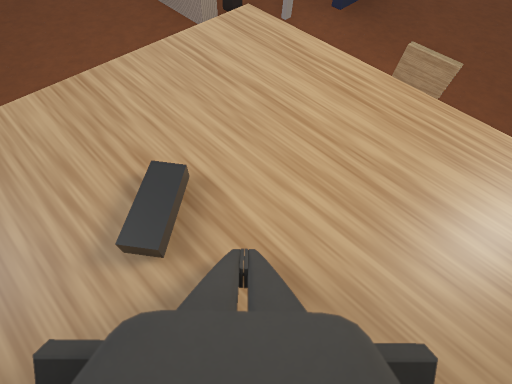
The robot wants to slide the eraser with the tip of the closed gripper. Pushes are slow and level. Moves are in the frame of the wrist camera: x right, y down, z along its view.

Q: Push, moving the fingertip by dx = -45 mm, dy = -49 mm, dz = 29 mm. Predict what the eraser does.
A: It slides, and turns counterclockwise by about 25° (seen from above).

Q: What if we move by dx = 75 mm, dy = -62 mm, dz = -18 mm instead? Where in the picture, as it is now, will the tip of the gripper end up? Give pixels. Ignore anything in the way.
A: (398, 136)

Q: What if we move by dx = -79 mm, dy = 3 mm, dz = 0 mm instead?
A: (98, 262)

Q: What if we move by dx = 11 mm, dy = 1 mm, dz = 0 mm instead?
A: (263, 258)

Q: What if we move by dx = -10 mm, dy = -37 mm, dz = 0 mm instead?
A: (225, 189)
